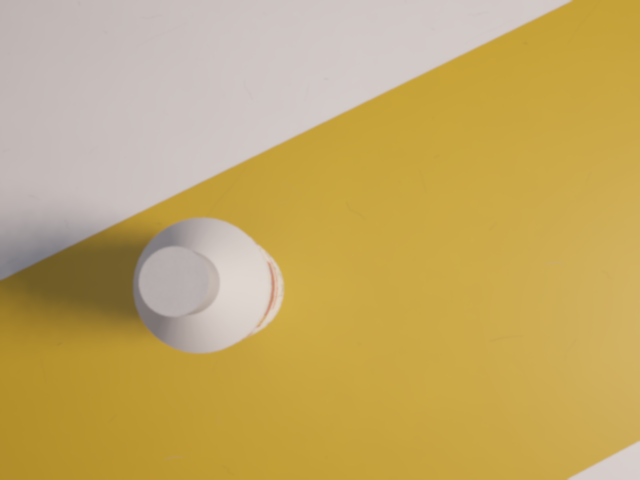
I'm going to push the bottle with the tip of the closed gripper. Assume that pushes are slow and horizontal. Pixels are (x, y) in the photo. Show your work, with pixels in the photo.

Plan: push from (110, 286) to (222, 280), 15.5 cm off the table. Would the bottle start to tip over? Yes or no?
Center of mass: (218, 286)
The push is 15.5 cm up, and the edge of the base is 3.3 cm past the center of mass.
Tipping takes table friction over about 0.2, and most tables have more.
Answer: Yes
